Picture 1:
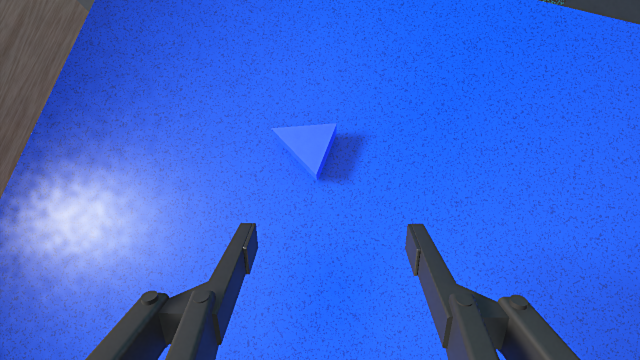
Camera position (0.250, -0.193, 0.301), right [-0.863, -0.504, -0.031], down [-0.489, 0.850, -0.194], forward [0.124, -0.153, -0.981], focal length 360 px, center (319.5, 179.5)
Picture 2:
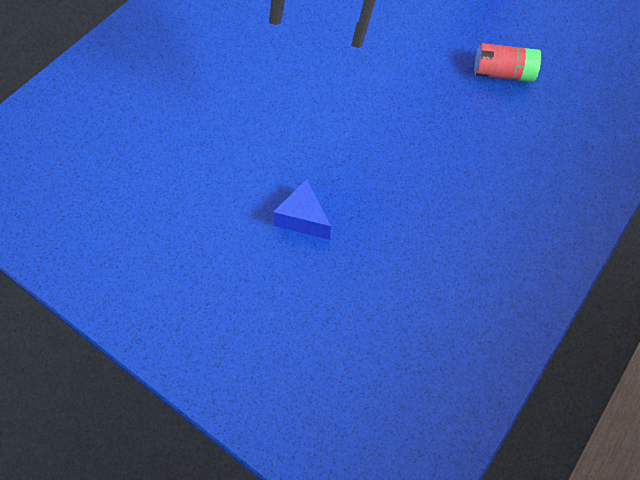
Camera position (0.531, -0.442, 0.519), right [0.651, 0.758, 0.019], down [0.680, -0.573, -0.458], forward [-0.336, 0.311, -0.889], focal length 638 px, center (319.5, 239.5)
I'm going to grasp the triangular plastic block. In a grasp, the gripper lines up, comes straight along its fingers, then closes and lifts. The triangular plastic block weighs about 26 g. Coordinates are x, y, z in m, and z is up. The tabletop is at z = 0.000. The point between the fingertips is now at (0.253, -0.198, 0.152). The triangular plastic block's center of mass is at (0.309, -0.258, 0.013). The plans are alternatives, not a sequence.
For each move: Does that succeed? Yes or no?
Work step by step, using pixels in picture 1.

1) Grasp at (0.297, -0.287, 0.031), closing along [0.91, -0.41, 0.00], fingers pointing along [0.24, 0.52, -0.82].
Open fingertips: (317, 87) and (362, 146)
Their height above the table: 0.031 m
Way in: clear.
Between the pads: nothing. They close 0.006 m short of it.
Answer: No

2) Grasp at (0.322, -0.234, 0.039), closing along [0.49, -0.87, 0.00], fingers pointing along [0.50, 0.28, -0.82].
Open fingertips: (274, 195) and (277, 117)
Their height above the table: 0.039 m
Way in: clear.
Between the pads: nothing. They close 0.011 m short of it.
Answer: No
